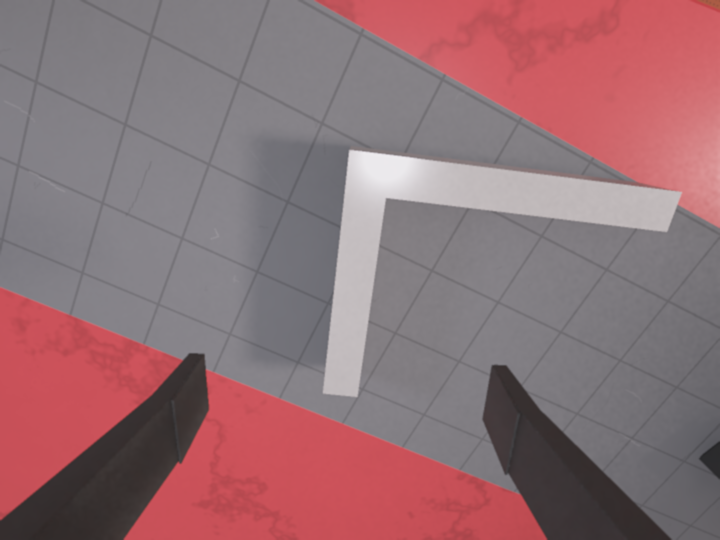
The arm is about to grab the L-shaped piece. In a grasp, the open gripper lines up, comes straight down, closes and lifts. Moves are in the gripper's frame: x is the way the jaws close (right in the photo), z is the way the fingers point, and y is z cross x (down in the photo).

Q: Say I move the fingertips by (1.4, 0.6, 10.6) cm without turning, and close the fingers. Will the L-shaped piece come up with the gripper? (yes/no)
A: yes

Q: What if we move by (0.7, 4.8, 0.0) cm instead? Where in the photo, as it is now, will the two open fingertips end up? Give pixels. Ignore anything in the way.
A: (238, 500) and (486, 508)

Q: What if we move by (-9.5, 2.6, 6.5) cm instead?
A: (56, 340) and (241, 347)

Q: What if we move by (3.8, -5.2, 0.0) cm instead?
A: (334, 224) and (652, 238)

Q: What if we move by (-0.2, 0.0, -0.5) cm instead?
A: (194, 391) and (483, 402)
